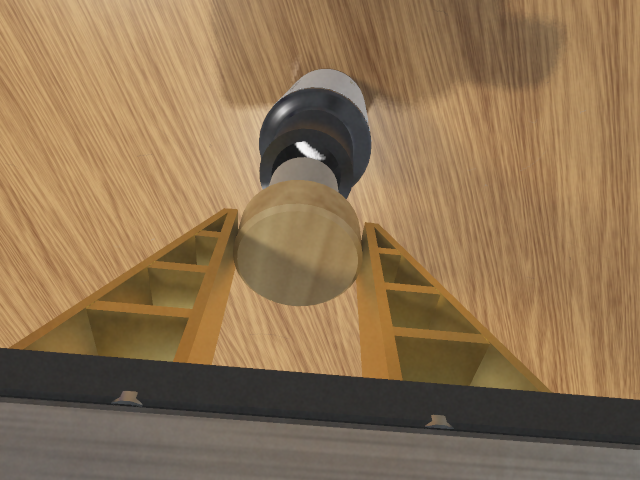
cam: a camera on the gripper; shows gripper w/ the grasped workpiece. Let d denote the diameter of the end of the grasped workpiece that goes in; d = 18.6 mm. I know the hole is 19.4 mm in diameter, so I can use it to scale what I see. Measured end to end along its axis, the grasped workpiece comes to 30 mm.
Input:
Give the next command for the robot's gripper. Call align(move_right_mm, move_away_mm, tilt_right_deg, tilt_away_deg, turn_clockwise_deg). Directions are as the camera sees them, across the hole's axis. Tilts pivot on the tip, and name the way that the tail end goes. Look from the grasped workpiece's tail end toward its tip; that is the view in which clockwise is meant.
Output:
align(-0.3, 0.8, -6, -9, 0)
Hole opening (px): [306, 176]
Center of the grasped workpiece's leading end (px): [303, 188]
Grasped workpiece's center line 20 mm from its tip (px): [300, 233]
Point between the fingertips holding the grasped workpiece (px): [299, 240]
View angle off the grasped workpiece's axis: 29.1°
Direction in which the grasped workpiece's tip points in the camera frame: [0.01, -0.58, 0.81]
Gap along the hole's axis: 12.1 mm
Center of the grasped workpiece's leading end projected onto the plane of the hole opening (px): [308, 174]
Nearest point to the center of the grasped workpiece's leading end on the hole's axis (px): [301, 190]
